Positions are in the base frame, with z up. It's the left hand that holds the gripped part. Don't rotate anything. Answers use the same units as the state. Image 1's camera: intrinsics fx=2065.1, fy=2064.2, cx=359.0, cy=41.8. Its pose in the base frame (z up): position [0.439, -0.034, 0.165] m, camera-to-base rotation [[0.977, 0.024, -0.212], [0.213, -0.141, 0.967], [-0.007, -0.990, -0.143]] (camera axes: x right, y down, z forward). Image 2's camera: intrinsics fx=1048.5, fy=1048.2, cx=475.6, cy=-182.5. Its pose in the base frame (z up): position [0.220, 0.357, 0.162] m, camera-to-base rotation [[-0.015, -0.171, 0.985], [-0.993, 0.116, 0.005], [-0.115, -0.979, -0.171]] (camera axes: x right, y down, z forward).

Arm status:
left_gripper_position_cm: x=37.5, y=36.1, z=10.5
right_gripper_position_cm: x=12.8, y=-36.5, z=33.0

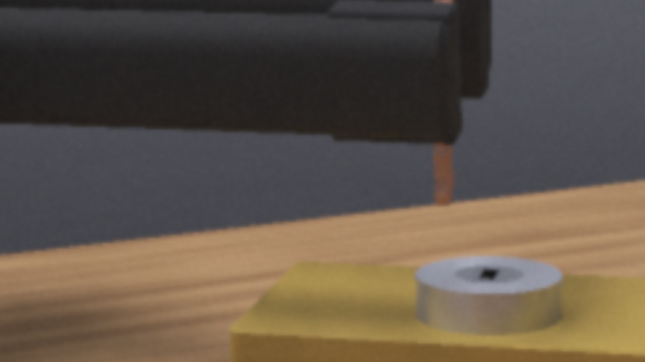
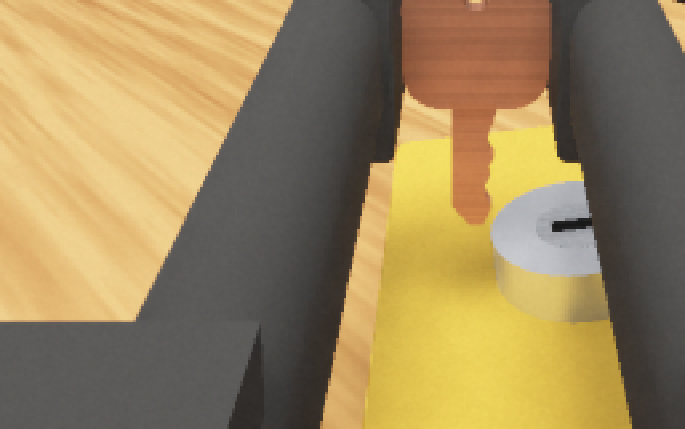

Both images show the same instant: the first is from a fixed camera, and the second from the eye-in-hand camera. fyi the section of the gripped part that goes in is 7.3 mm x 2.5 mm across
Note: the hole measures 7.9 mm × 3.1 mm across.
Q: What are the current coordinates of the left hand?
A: x=37.5, y=36.1, z=10.5

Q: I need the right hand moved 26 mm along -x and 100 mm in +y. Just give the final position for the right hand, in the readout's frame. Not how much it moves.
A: x=10.2, y=-26.5, z=33.0
